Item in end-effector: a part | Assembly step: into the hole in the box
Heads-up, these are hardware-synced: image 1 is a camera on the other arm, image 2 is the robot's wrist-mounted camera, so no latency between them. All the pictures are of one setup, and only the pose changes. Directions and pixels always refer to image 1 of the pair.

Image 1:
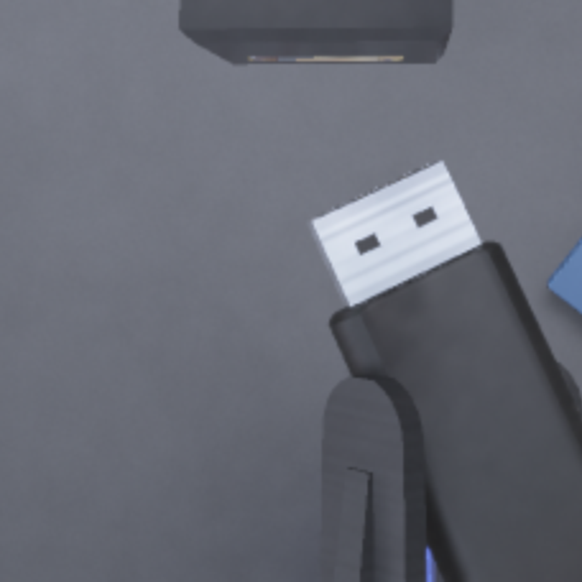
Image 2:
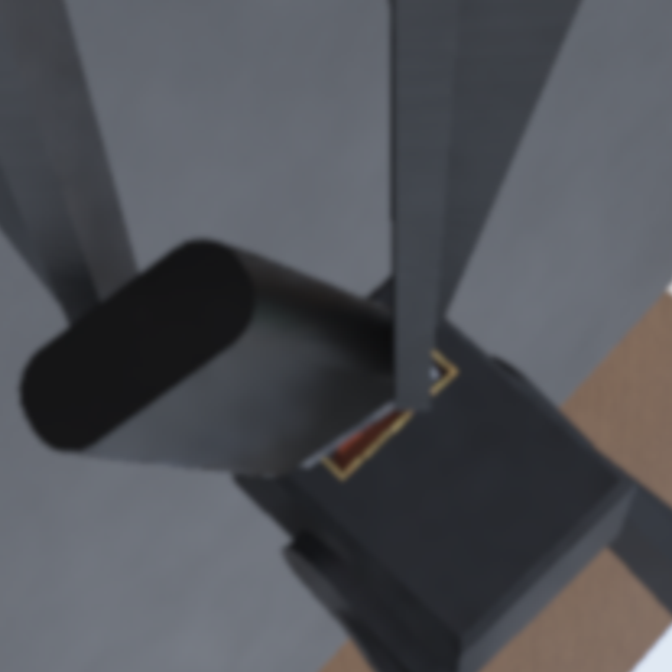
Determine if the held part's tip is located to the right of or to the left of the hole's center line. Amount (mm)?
4.4 mm right

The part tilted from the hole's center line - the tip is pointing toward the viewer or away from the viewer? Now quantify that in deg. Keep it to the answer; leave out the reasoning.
1 deg away
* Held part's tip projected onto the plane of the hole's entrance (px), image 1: (370, 56)
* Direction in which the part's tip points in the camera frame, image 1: [-0.41, -0.90, 0.16]

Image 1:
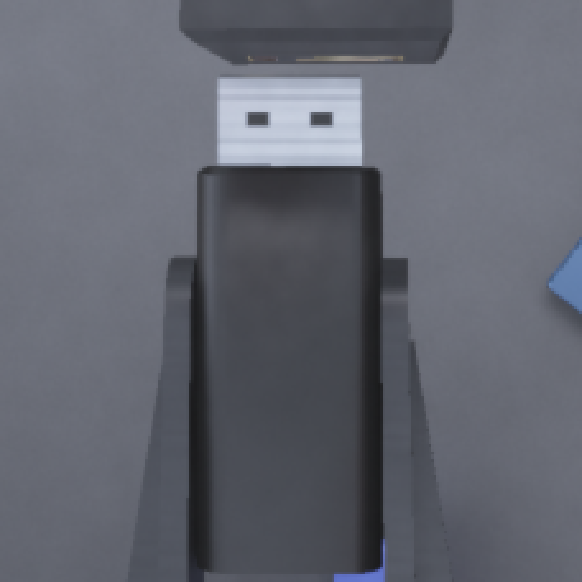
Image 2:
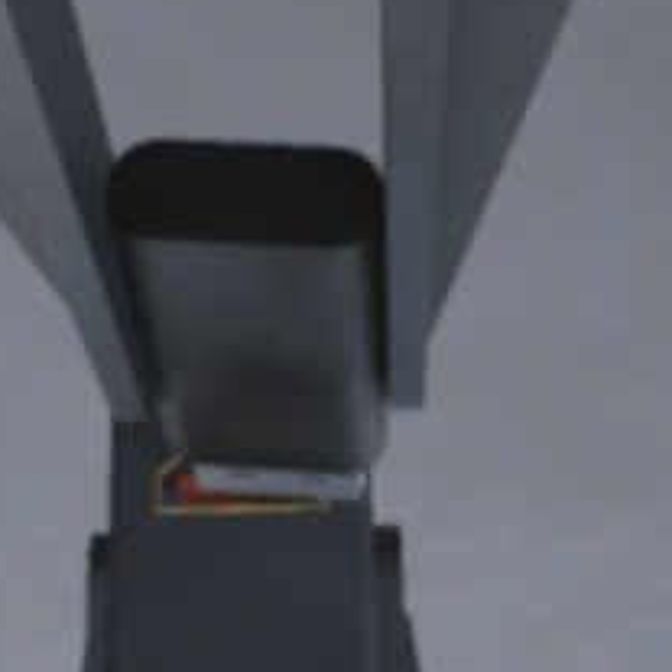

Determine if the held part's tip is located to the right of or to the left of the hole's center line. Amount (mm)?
3.6 mm left

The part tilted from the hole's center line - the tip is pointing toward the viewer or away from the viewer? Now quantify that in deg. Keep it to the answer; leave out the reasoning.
1 deg toward
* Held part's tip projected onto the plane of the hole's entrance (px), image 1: (289, 58)
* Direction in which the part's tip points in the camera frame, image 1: [0.00, -0.99, 0.10]

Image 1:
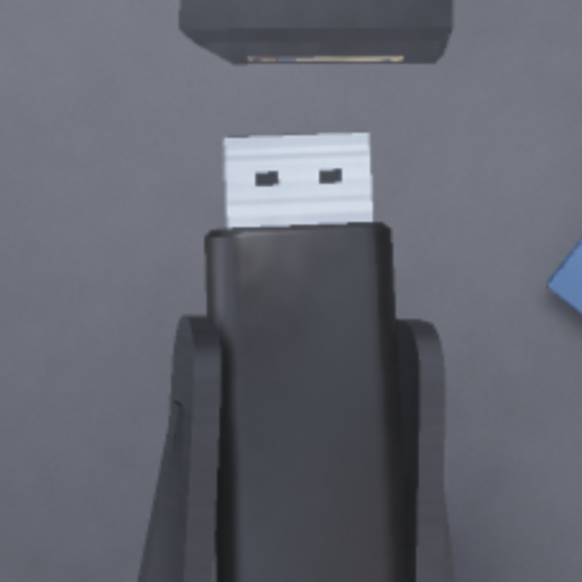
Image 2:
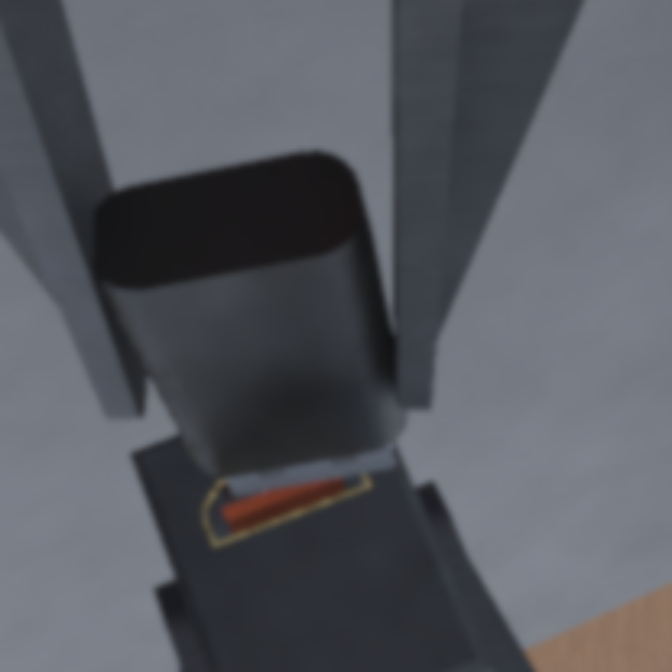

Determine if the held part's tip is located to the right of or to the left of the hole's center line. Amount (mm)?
3.2 mm left

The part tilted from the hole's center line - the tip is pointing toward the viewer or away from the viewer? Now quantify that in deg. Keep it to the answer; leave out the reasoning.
0 deg
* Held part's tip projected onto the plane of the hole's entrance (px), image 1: (293, 58)
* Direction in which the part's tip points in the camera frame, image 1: [-0.04, -0.99, 0.13]

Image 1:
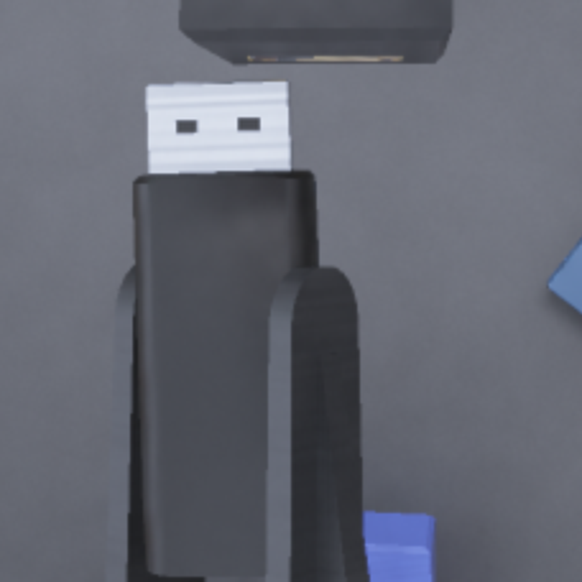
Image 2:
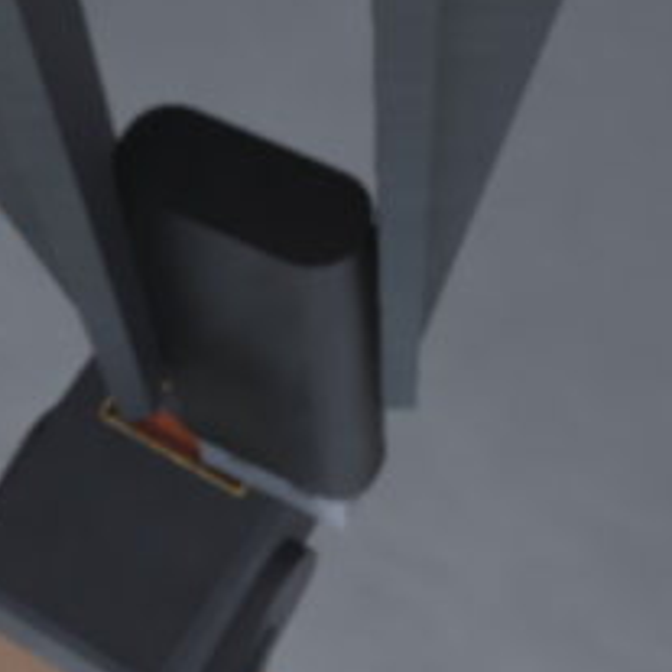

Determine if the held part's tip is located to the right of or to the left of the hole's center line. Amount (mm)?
10.5 mm left

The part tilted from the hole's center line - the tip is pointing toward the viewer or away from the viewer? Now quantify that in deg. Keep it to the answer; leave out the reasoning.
2 deg toward
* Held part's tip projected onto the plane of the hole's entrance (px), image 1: (220, 59)
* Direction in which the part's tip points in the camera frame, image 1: [-0.04, -0.99, 0.10]

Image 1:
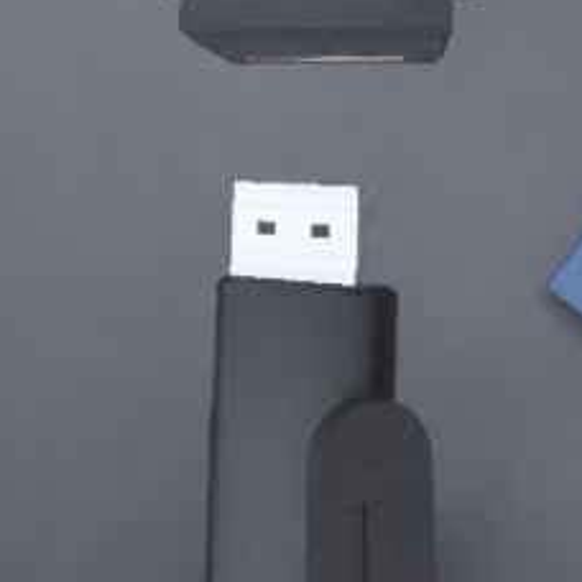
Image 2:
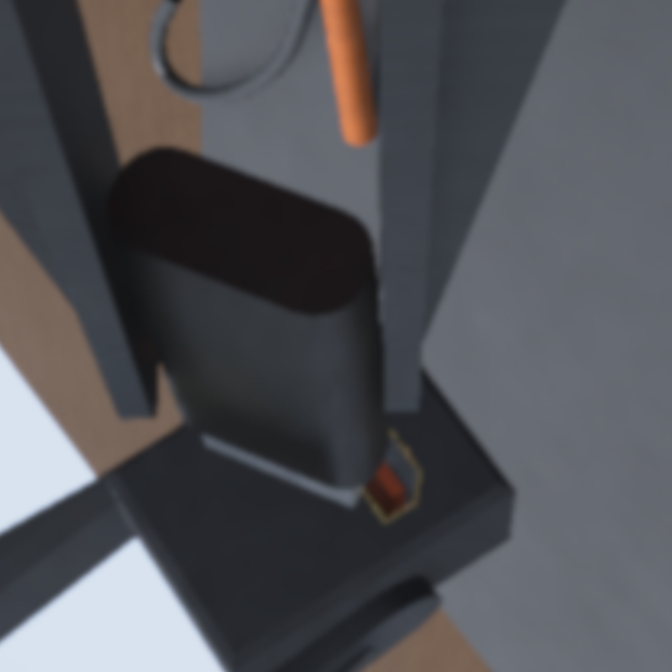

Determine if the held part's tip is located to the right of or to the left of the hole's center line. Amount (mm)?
1.7 mm left

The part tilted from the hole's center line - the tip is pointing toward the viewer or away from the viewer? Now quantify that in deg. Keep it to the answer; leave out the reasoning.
1 deg away
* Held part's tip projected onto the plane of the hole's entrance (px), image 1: (308, 52)
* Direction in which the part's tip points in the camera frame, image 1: [0.04, -0.99, 0.15]
